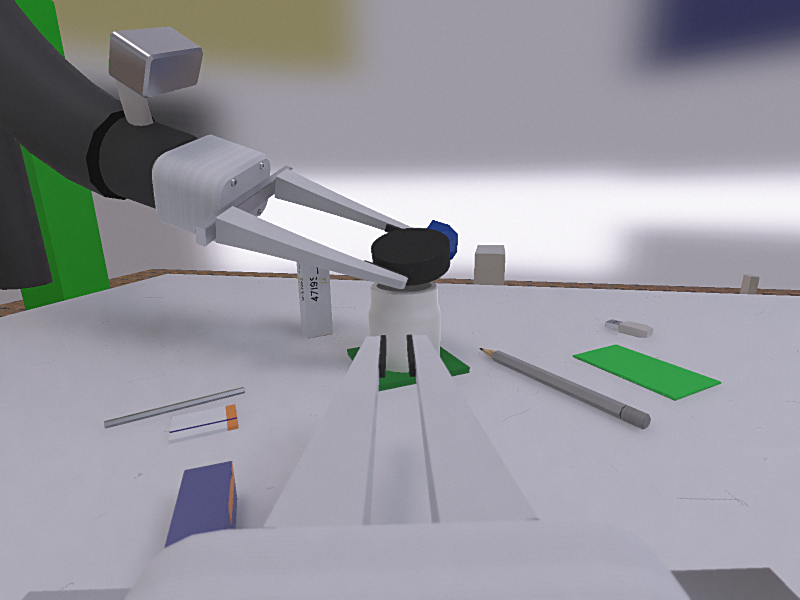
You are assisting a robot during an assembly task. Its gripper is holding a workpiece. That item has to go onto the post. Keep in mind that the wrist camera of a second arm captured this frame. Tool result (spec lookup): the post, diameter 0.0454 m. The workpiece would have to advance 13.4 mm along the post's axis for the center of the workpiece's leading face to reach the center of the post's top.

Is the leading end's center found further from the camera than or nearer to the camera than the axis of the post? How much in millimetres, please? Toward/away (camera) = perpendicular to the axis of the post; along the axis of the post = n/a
Can't tell exactly from this view: probably between 6.0 mm nearer and 7.0 mm further. I'd look again from closer, or from another side.
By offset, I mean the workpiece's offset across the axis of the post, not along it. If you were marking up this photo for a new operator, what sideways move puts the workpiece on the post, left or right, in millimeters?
Left, 5.2 mm
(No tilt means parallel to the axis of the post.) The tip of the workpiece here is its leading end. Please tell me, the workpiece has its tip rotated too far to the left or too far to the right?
Too far to the right.
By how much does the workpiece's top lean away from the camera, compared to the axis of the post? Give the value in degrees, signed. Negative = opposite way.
-19
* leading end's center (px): (411, 265)
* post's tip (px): (404, 285)
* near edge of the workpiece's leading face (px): (413, 285)
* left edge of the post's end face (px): (371, 285)
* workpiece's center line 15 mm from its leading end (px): (409, 245)
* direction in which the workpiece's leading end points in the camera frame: [0.09, 0.83, 0.56]
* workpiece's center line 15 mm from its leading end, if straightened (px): (411, 242)
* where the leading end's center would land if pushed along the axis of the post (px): (411, 285)
